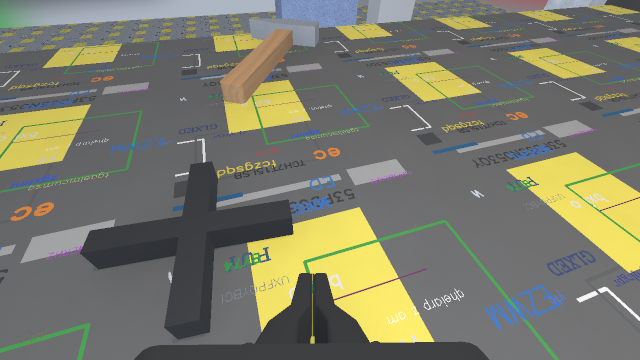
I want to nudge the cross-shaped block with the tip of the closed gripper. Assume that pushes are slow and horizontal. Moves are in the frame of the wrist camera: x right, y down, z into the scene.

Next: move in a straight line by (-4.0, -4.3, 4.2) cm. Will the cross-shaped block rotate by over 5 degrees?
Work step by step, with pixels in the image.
The push goes from (312, 295) to (254, 201).
In the image, it goes mostly up.
The center of mass is at (198, 232).
The push's line passes right of the center of mass.
Pushing up, right of the center of mass, turns it counterclockwise.
Answer: Yes.

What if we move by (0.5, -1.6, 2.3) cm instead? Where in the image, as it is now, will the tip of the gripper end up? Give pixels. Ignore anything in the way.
(322, 251)

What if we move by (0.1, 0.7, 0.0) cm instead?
(315, 309)
